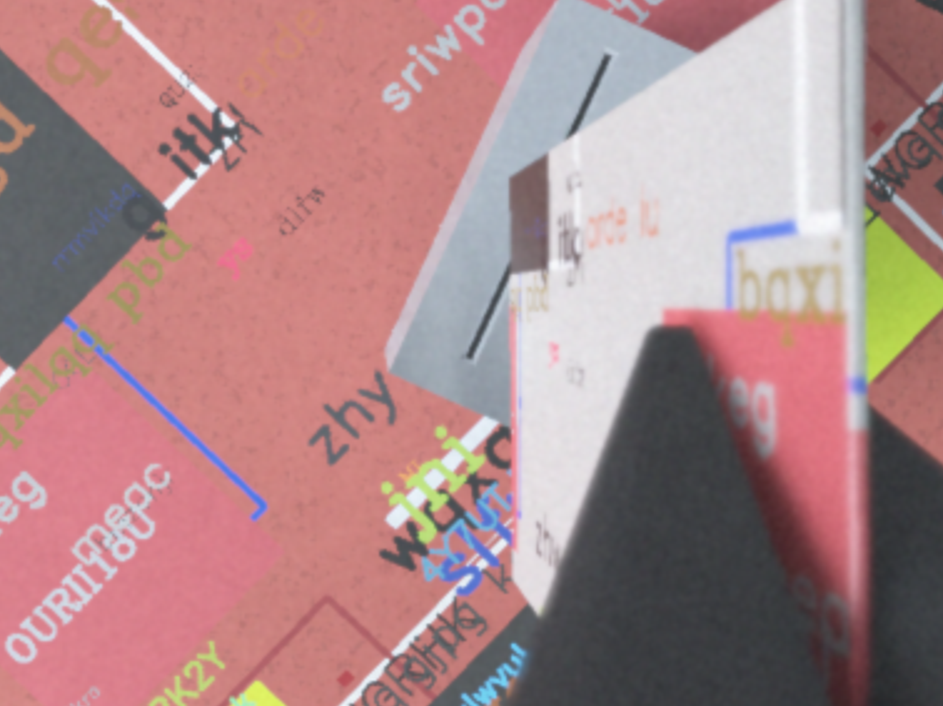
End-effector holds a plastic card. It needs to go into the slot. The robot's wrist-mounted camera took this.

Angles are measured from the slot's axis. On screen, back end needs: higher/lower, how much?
Lower, 2°
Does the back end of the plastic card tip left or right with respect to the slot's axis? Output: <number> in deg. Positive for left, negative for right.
-3
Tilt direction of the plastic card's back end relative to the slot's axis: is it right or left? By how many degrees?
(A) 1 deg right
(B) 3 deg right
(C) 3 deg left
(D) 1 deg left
B
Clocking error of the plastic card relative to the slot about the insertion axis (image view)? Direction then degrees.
CCW 25 deg
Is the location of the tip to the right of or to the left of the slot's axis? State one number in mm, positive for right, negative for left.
-8.0
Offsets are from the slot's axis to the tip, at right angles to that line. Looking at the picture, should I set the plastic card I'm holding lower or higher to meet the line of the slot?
higher
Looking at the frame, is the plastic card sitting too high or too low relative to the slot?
Too low
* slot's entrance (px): (539, 207)
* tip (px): (514, 378)
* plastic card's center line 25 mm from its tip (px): (559, 395)
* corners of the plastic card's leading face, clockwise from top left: (509, 187), (515, 187), (519, 568), (512, 568)
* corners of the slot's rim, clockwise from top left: (603, 57), (610, 60), (475, 354), (468, 351)
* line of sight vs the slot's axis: 10 deg
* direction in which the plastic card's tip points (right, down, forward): [-0.06, 0.00, 1.00]
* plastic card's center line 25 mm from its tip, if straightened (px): (546, 404)
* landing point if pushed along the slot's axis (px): (489, 357)
